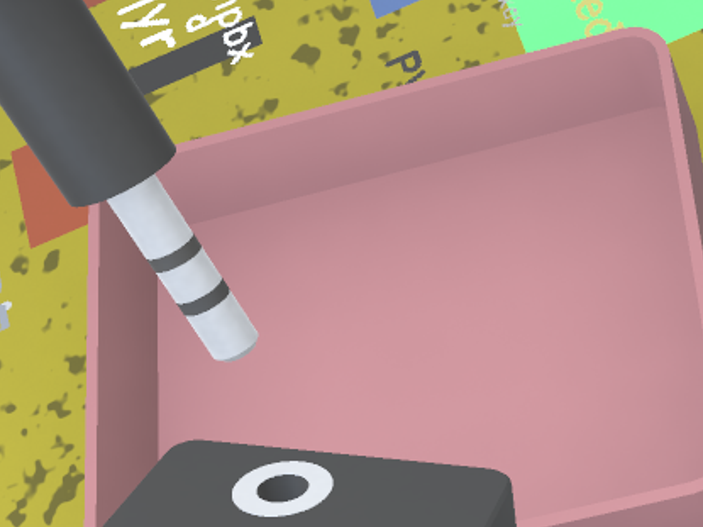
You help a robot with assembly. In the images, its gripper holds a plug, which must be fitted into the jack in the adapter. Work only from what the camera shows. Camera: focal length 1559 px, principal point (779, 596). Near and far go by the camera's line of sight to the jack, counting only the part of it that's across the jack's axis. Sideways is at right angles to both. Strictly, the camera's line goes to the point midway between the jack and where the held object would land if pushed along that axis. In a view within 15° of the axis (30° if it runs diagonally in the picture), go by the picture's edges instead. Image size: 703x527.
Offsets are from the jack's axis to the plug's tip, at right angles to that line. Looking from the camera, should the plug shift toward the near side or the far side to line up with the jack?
Near side
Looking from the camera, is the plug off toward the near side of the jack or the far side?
Far side
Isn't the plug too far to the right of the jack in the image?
No
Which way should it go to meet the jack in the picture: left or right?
Right
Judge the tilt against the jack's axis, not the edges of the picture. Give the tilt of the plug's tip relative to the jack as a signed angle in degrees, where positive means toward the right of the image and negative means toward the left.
+20°
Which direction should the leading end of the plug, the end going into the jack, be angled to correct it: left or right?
left
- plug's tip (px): (239, 351)
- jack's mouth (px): (282, 488)
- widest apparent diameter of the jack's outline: 53 px
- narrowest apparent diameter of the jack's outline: 28 px
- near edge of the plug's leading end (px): (240, 358)
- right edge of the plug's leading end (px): (255, 343)
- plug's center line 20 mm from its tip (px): (66, 90)
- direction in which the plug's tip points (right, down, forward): [0.34, 0.73, 0.60]
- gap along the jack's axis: 1.13 cm
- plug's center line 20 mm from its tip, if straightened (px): (175, 68)
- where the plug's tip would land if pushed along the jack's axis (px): (269, 484)
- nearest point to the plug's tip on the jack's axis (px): (253, 355)
